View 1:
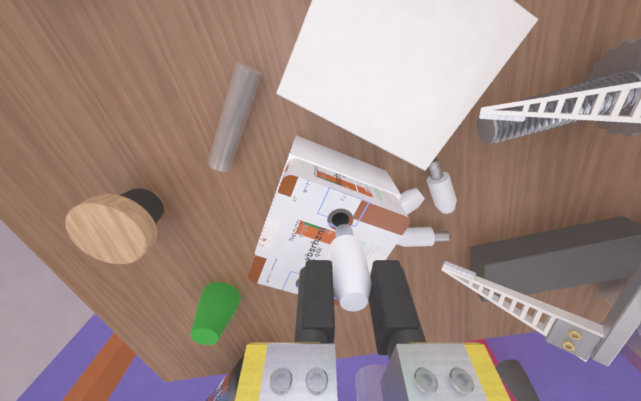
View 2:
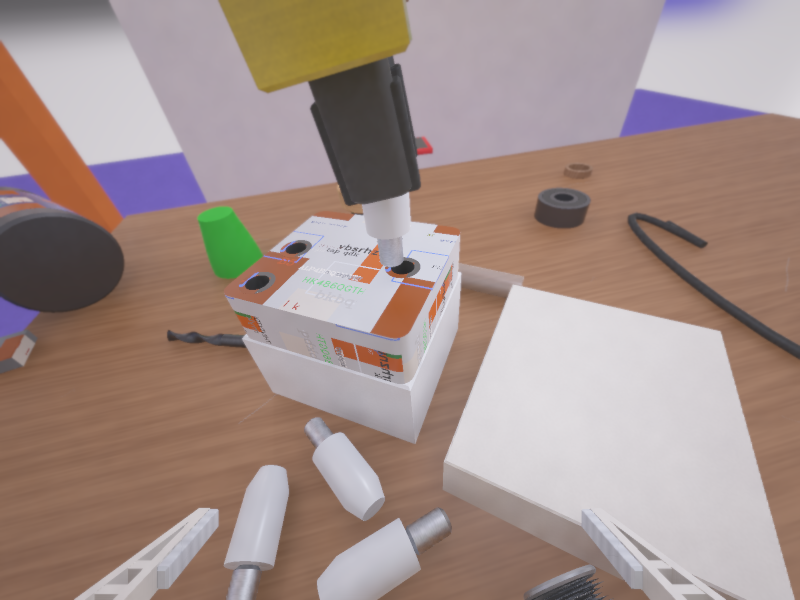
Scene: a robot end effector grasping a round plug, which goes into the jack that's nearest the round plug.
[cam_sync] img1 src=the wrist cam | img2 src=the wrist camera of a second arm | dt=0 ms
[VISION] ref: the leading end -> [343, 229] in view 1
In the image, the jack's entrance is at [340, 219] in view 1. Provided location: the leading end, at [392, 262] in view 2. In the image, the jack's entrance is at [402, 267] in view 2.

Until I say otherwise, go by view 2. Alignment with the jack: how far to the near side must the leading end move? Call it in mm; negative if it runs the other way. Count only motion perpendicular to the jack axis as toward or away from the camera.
-1.3

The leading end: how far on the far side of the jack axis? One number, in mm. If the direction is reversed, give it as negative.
-1.3

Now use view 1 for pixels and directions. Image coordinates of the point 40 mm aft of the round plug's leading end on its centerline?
[353, 296]

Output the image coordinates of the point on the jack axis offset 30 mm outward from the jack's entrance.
[345, 262]

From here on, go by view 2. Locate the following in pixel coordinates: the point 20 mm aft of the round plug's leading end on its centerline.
[386, 210]

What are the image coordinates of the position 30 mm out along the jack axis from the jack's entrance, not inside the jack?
[396, 187]

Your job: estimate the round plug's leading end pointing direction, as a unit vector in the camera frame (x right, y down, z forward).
[0.07, 0.75, 0.66]

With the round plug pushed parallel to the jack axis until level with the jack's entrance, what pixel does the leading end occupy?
[393, 270]

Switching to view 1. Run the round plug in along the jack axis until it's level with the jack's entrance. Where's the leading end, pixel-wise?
[343, 225]
